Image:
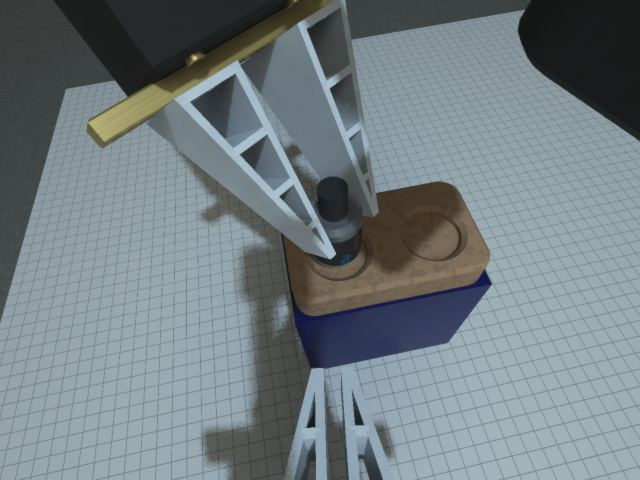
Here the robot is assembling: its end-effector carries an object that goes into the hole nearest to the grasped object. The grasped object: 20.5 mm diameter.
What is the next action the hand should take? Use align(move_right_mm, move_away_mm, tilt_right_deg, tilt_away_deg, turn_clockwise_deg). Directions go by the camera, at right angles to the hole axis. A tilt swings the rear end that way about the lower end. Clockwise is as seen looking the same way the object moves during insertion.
align(1.2, -0.4, 0, 0, 0)

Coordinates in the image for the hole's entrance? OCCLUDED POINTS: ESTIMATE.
[338, 250]

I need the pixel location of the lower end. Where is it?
[335, 248]

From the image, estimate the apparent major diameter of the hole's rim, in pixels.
58 px

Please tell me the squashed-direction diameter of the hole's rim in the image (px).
50 px

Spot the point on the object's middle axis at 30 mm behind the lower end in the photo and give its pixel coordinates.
[333, 203]

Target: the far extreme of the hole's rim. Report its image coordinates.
[337, 226]

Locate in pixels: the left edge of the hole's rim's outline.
[309, 251]

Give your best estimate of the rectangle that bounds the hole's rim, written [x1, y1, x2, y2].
[309, 226, 367, 276]

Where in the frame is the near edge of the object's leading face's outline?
[336, 265]

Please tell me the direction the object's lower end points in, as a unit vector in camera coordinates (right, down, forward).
[0.06, 0.54, 0.84]

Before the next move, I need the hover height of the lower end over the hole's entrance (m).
0.0010 m

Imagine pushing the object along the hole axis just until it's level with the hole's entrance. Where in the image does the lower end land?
[335, 249]

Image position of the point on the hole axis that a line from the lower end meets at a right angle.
[338, 249]

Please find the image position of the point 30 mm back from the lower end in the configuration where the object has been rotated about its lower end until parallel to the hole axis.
[333, 203]
